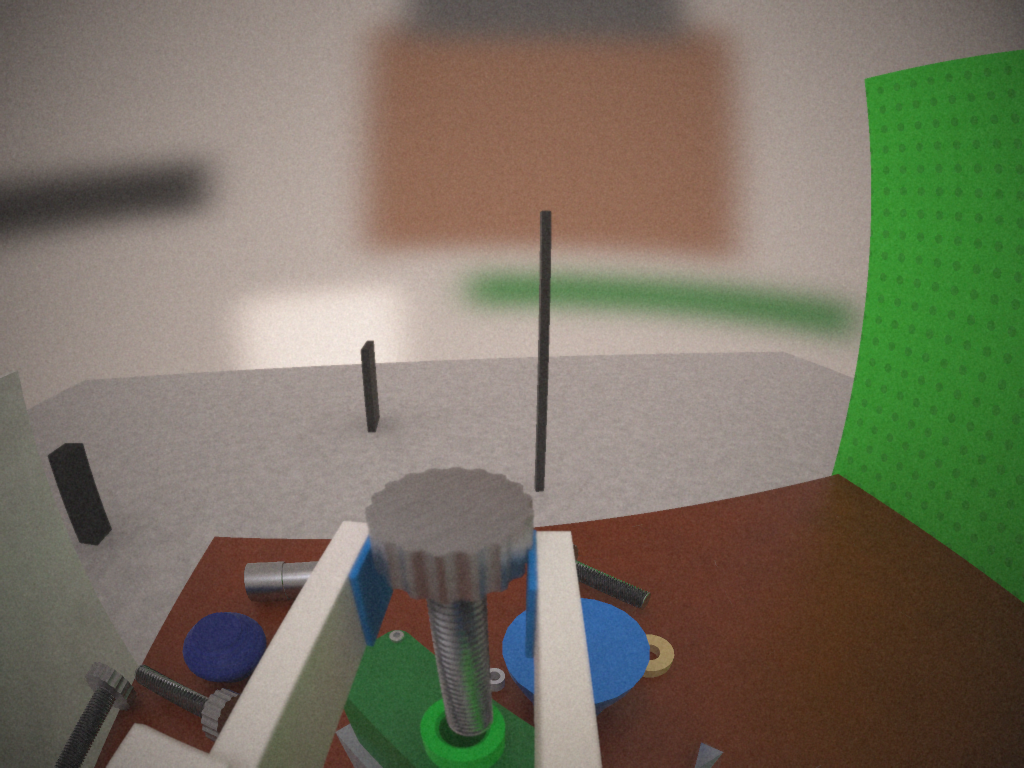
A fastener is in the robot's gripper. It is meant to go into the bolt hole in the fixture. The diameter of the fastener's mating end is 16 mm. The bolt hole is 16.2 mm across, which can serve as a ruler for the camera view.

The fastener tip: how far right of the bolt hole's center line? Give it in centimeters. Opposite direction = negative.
0.28
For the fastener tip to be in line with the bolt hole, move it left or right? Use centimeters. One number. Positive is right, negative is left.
-0.28
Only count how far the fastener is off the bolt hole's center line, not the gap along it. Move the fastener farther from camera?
No
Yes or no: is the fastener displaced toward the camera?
No
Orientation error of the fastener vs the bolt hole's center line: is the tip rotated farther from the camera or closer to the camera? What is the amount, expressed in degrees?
0 degrees
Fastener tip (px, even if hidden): (469, 719)
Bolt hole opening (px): (462, 726)
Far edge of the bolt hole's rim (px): (460, 708)
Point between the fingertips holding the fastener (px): (456, 563)
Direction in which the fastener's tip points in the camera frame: [0.00, 0.96, 0.28]
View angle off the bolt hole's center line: 31 degrees
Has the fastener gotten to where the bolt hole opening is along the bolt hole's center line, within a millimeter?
Yes
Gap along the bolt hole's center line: 0.02 cm
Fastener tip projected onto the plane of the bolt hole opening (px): (469, 719)
